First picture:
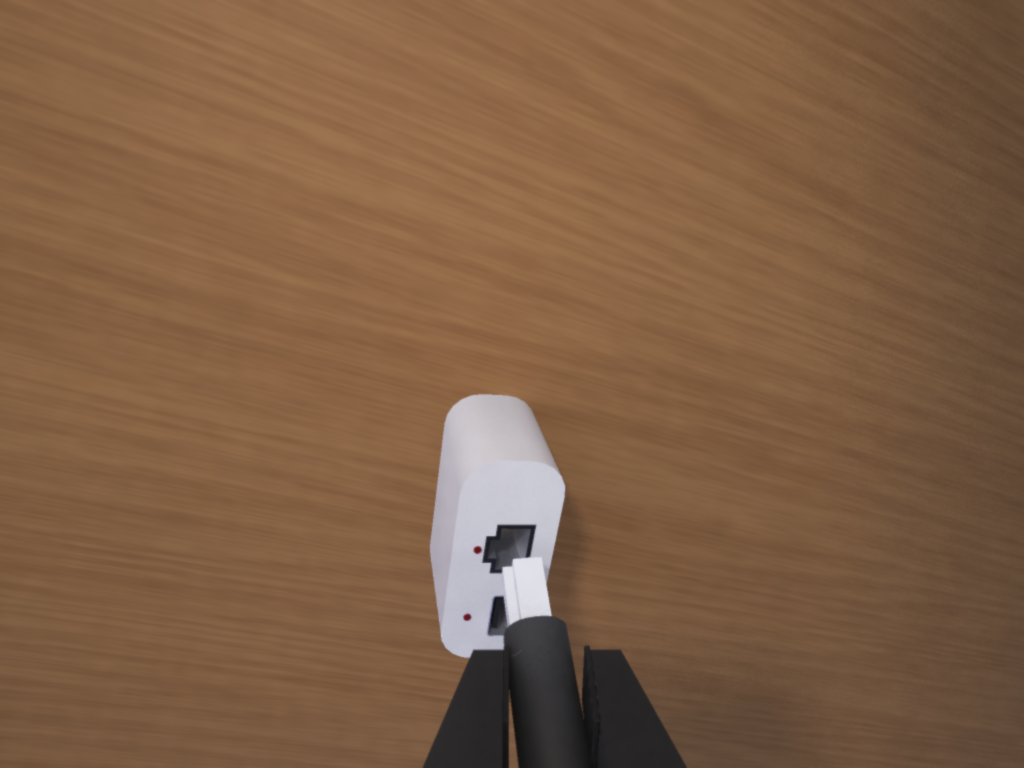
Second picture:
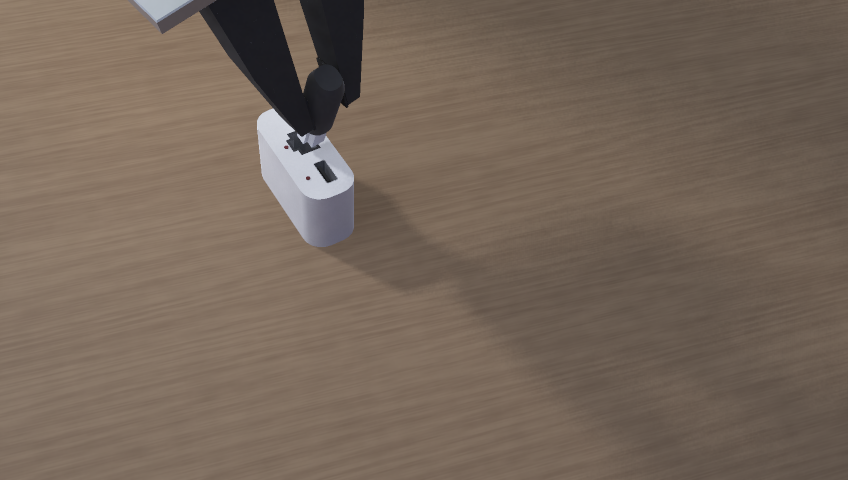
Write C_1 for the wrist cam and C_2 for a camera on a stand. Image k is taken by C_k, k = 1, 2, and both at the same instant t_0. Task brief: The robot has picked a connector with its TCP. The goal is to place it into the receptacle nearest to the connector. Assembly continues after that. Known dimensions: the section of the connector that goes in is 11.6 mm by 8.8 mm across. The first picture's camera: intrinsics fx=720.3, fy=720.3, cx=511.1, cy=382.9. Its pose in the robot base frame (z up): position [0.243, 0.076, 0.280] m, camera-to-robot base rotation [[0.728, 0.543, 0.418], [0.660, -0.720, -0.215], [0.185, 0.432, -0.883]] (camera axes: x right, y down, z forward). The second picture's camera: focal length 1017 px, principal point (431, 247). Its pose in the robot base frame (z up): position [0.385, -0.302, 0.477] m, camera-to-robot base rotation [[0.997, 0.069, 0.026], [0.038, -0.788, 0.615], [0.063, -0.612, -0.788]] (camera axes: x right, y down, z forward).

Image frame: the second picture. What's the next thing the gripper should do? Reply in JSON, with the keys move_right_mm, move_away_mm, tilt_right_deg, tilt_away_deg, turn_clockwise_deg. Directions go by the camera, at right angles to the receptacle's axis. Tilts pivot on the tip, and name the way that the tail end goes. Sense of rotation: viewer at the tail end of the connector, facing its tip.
{"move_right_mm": -3.0, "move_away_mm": 0.9, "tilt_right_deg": -9, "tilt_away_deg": 19, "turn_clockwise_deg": 8}
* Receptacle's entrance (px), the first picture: (512, 549)
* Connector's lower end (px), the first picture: (525, 569)
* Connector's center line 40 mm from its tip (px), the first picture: (552, 752)
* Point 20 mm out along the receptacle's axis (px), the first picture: (529, 608)
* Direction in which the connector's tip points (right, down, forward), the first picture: [-0.12, -0.72, 0.68]
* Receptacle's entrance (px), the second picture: (303, 140)
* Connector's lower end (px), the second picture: (310, 134)
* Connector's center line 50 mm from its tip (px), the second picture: (327, 80)
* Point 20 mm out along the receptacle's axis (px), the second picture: (302, 108)
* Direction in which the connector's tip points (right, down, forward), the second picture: [-0.25, 0.33, 0.91]
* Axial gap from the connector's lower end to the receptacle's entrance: 5 mm
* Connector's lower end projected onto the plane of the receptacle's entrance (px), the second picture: (310, 142)
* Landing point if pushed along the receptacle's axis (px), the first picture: (521, 556)
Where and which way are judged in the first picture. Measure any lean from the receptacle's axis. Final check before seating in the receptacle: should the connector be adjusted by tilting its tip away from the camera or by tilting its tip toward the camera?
It should be adjusted by tilting its tip 19° away from the camera.
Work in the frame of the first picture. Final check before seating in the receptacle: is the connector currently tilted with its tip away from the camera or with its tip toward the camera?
It is tilted with its tip 19° toward the camera.
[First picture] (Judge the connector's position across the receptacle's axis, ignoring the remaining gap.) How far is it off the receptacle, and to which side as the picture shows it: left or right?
1 mm to the right
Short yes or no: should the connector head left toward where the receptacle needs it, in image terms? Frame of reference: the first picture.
Yes
